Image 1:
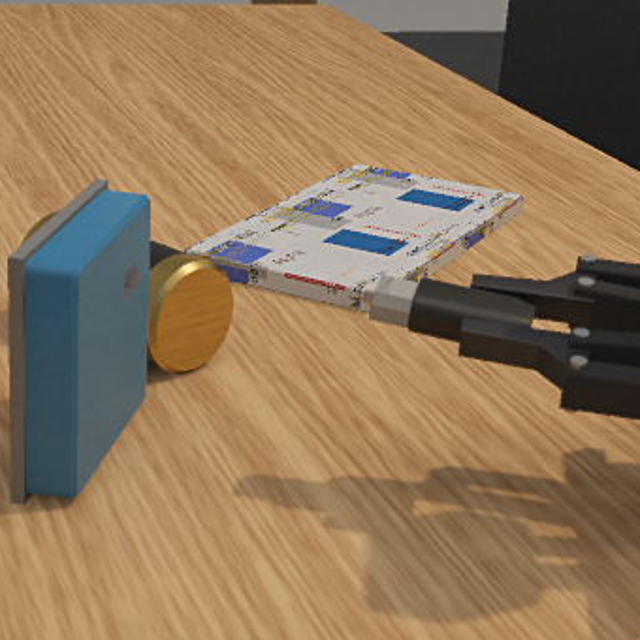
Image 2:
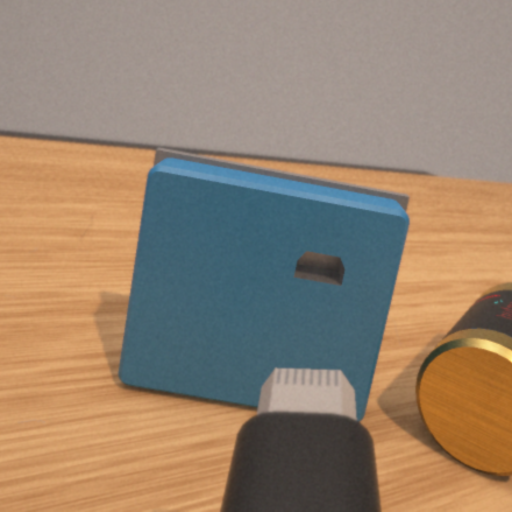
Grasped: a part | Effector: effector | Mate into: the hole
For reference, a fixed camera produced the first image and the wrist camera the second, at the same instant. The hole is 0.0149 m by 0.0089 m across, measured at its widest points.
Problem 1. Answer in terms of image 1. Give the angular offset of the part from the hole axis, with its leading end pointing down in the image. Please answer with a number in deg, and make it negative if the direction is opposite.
-6.0
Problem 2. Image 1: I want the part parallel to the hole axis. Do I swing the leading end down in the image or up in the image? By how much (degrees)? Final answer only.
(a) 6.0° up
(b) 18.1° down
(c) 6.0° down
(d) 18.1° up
c
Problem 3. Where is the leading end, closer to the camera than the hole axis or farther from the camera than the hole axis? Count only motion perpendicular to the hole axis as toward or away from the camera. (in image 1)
closer
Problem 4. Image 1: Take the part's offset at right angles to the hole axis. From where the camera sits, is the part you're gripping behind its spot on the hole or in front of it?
In front
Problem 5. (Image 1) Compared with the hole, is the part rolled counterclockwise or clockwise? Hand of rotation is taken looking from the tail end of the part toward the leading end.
counterclockwise
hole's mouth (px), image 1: [130, 280]
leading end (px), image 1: [375, 295]
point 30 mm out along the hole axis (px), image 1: [224, 292]
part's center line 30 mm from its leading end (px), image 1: [474, 317]
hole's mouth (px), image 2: [320, 267]
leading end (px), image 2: [307, 392]
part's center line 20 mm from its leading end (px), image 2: [302, 500]
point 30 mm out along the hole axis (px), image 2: [326, 311]
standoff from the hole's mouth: 77 mm
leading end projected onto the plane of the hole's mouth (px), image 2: [300, 240]
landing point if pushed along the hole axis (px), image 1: [124, 265]
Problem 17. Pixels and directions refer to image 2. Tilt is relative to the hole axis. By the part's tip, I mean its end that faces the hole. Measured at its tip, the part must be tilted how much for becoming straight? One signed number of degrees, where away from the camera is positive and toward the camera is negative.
+4.5°
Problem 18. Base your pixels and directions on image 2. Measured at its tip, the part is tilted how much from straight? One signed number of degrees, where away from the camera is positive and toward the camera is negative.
-4.5°
